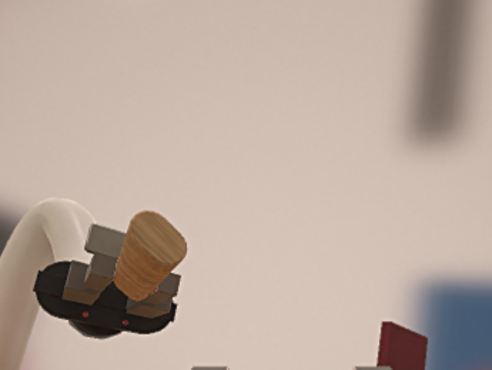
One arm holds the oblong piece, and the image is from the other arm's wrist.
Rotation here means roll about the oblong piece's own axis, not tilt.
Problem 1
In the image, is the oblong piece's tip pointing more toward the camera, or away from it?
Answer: Toward

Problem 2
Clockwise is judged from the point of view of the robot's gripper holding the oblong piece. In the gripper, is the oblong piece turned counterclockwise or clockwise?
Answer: Counterclockwise

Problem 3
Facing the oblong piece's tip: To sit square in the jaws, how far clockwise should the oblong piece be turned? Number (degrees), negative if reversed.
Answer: -31
